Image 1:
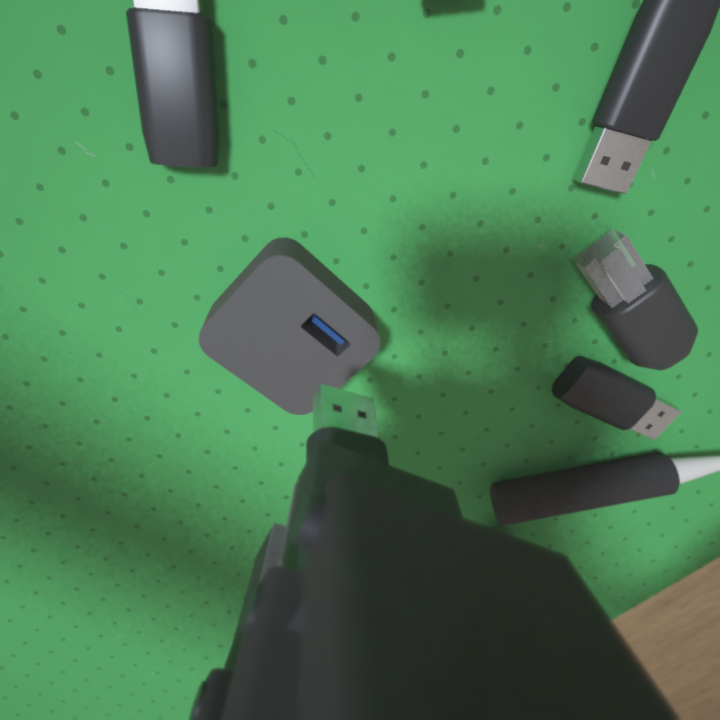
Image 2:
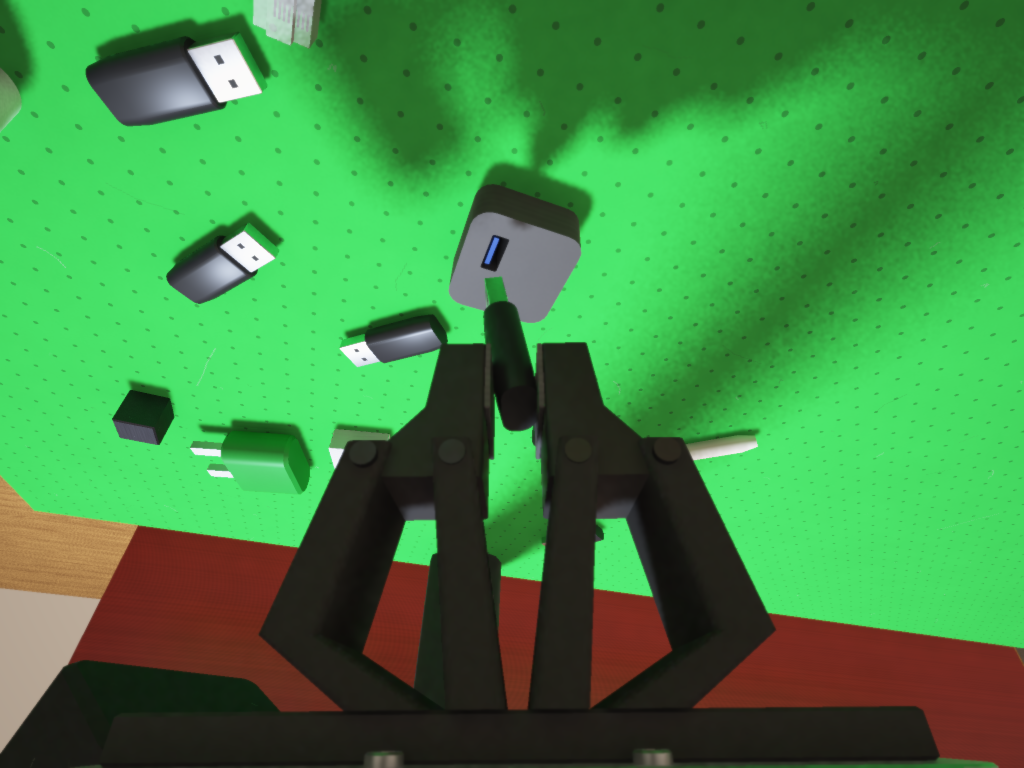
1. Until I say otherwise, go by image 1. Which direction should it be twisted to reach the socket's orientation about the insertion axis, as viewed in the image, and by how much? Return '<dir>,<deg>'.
clockwise,20
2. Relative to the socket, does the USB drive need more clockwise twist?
Yes.
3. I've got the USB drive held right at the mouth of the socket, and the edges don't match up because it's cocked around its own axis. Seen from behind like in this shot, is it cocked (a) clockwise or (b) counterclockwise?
b
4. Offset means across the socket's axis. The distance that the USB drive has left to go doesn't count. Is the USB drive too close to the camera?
No.
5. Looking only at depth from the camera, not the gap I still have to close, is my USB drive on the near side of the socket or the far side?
It's on the far side.
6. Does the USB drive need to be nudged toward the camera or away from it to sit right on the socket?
Toward it
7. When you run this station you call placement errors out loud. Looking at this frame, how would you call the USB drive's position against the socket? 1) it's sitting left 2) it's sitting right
2
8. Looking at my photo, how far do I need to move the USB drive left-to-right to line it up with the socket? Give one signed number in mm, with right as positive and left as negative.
-3.1 mm
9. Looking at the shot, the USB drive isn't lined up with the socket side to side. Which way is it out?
Right
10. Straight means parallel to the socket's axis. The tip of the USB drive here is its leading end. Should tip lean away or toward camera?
away
